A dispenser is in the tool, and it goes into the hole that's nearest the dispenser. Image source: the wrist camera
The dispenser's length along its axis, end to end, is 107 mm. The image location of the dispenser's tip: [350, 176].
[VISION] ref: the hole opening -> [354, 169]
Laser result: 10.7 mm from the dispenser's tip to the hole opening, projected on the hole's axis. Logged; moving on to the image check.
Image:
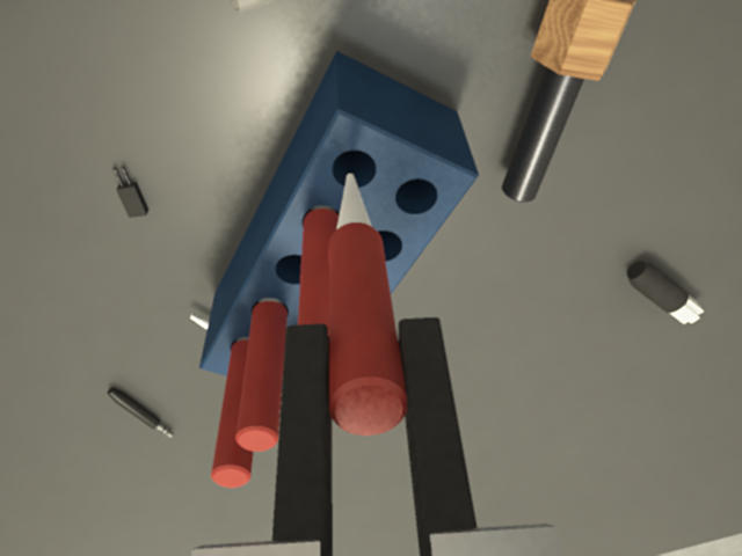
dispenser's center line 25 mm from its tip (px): [352, 210]
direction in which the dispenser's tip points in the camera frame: [-0.06, -0.52, 0.85]
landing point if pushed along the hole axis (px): [349, 159]
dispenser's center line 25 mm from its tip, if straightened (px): [352, 222]
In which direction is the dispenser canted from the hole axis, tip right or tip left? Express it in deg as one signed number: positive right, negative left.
-1
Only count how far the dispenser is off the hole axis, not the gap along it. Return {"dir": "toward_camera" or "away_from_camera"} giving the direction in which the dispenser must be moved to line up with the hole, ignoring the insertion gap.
{"dir": "away_from_camera"}
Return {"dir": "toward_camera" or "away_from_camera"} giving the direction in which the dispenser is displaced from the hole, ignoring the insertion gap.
{"dir": "toward_camera"}
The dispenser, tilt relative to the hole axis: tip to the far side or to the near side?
far side
